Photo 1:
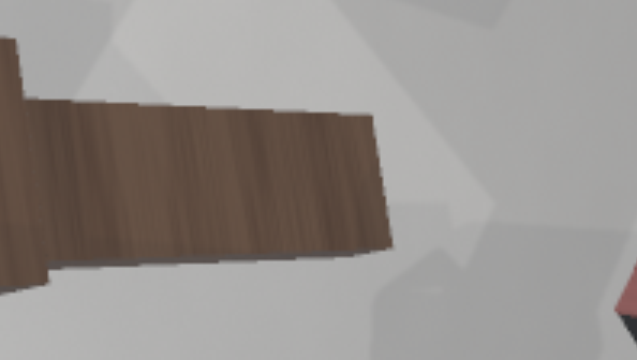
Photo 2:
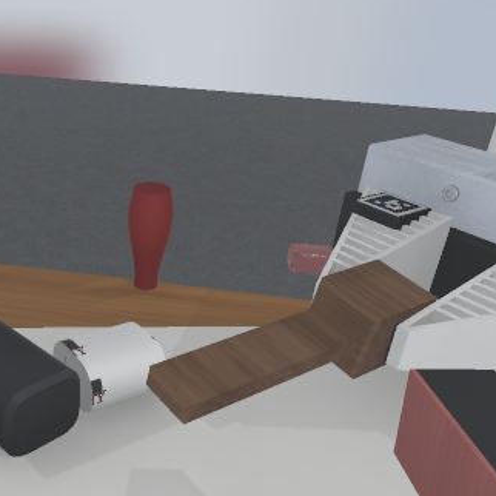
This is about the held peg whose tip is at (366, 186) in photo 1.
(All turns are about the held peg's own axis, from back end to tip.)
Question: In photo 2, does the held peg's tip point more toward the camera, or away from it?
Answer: Toward
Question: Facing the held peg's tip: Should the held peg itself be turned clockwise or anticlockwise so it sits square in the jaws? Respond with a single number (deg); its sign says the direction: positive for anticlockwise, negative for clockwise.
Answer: 9
